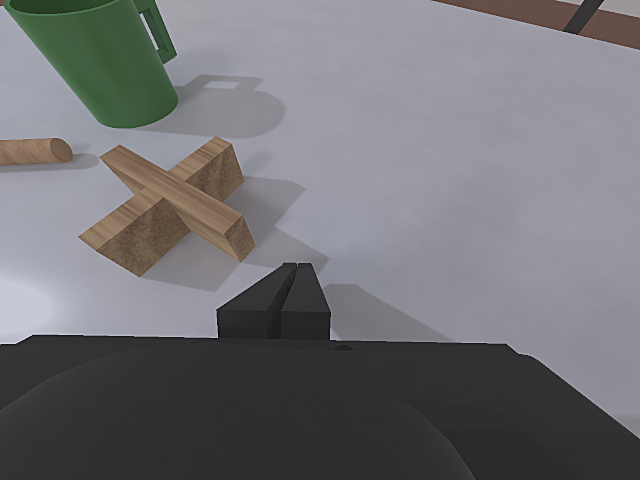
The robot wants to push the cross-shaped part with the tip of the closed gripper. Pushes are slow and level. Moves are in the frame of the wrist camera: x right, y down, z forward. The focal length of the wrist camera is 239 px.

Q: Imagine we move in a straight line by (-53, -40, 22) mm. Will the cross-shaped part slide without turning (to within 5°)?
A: No.
